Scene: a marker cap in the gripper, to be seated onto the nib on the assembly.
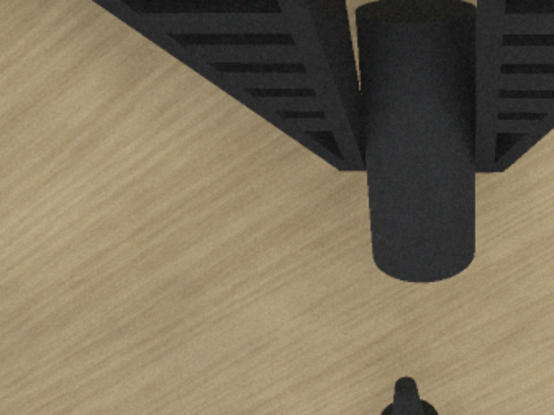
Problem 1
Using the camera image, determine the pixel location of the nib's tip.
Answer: (405, 384)
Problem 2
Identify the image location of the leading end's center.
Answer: (424, 252)
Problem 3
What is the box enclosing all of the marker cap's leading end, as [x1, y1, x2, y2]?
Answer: [372, 226, 474, 283]
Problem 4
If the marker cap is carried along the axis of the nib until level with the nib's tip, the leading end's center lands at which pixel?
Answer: (431, 380)
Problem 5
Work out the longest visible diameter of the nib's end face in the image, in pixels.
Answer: 21 px
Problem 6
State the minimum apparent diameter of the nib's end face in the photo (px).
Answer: 16 px
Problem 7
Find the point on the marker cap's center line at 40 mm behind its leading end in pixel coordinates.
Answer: (416, 18)
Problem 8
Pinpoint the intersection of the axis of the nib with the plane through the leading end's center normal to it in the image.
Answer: (395, 257)
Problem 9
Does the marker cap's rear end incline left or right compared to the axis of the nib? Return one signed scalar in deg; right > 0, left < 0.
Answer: 1
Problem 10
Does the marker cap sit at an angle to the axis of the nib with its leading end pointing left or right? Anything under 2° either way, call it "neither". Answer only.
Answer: neither
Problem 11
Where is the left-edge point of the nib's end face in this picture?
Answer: (394, 385)
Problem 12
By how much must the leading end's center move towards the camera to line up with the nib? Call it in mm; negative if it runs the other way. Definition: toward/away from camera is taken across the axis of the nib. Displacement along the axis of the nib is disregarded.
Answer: 0.5
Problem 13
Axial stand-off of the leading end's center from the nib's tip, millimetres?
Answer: 28.9 mm
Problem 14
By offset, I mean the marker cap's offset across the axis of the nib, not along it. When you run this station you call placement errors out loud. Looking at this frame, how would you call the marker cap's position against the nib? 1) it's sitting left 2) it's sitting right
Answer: 2
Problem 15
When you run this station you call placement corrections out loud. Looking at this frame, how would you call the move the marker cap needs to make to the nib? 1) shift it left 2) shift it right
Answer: 1
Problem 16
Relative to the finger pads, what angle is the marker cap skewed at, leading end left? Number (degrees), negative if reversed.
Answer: 0
